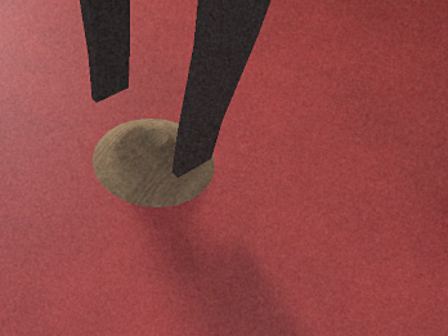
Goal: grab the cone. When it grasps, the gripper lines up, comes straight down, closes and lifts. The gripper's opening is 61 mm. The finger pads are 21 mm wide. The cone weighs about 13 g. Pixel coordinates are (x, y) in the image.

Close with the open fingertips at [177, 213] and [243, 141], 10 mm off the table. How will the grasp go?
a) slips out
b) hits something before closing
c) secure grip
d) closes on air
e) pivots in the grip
d
